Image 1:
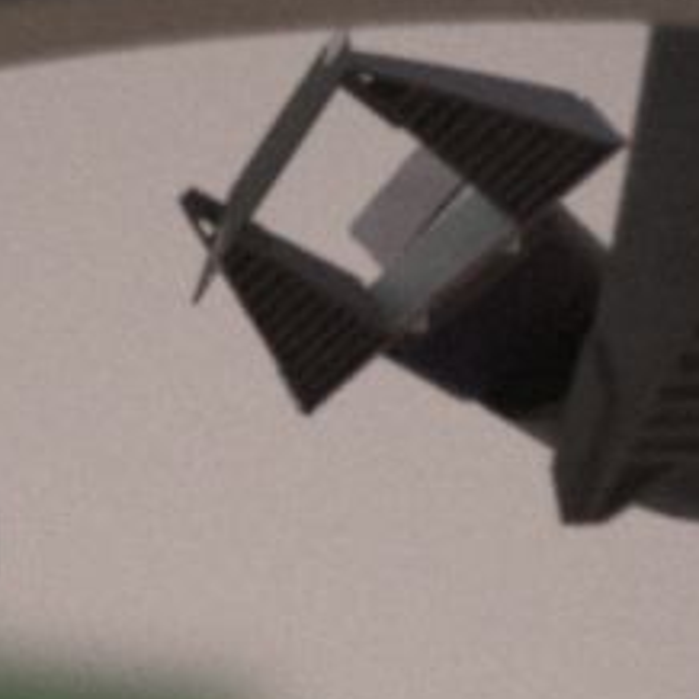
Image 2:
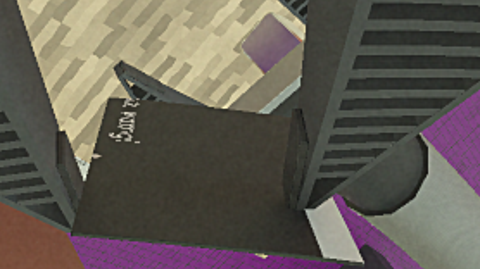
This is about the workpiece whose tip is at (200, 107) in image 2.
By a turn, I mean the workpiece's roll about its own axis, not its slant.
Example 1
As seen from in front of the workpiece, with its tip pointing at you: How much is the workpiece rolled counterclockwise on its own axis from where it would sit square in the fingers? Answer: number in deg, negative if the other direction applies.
+12

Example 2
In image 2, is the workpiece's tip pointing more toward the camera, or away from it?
away

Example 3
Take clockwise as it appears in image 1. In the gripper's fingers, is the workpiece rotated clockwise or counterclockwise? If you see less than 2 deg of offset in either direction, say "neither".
counterclockwise

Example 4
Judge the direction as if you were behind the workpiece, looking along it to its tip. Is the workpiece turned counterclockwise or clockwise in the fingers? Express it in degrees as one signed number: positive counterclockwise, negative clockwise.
-12
